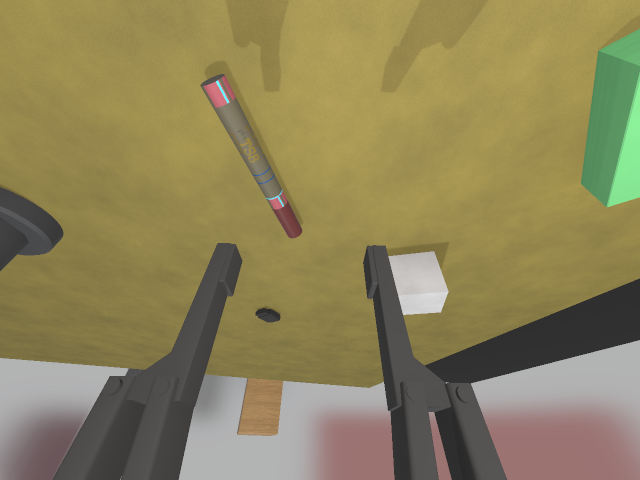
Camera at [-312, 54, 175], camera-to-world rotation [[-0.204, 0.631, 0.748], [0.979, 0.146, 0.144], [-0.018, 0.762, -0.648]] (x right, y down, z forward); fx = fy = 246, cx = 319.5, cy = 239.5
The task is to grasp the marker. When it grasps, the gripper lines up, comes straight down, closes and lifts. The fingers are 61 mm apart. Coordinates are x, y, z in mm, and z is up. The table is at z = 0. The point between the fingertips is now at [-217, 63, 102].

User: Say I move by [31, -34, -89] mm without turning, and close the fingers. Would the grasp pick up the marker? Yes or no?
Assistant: No

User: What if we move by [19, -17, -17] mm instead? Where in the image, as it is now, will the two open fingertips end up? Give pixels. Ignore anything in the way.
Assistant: [217, 243] and [322, 245]

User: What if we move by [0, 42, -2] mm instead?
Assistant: [323, 259] and [441, 261]

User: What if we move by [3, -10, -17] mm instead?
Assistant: [228, 227] and [341, 229]

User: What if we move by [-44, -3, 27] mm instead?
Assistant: [201, 233] and [418, 236]
